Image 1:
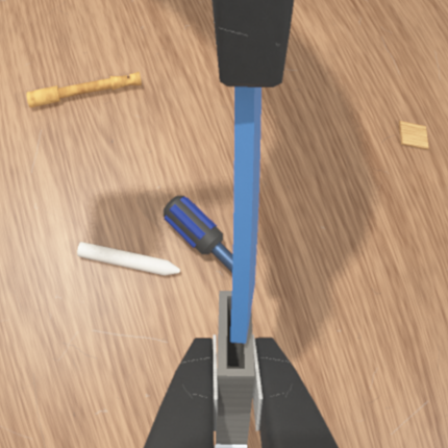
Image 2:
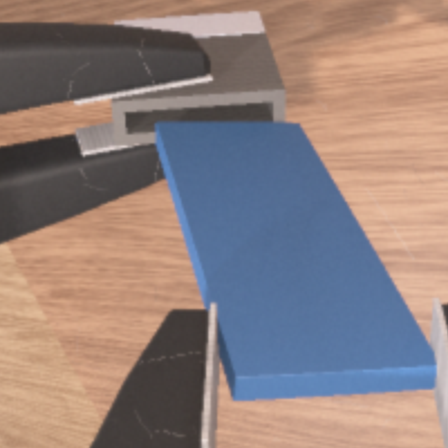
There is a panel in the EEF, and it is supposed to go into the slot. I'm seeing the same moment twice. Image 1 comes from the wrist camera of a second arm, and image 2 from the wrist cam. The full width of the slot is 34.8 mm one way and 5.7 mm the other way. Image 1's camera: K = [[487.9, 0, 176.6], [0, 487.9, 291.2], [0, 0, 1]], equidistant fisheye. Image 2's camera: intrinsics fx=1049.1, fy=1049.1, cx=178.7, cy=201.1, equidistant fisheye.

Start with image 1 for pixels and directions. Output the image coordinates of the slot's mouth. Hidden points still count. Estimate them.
[235, 329]
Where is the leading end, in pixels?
[243, 311]
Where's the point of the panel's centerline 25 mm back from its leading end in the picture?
[246, 246]
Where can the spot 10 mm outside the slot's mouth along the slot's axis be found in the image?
[236, 307]
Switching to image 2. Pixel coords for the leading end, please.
[227, 131]
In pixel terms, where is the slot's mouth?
[199, 117]
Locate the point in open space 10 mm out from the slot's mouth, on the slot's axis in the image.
[202, 136]
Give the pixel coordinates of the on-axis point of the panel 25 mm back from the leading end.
[249, 180]
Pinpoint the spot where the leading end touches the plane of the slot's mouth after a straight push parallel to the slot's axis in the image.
[226, 127]
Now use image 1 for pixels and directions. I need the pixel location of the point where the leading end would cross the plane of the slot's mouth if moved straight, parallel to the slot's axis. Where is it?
[243, 317]
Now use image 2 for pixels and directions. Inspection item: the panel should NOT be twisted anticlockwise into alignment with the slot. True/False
False
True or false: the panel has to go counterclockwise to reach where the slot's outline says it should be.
True.
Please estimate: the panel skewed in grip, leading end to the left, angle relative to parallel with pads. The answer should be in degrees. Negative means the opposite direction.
12
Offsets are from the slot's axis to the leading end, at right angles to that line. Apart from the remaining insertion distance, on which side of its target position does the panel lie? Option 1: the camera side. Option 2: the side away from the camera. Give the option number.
2
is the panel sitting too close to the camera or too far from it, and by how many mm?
too far from the camera, 3 mm
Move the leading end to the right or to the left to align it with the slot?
Left
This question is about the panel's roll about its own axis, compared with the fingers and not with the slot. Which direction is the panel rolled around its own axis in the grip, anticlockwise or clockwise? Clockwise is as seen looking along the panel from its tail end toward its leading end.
Clockwise
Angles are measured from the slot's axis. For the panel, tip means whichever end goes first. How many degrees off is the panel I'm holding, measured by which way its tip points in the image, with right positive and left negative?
-6°
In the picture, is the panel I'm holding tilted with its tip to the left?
Yes
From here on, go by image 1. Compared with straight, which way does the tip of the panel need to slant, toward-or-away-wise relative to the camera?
Away from the camera
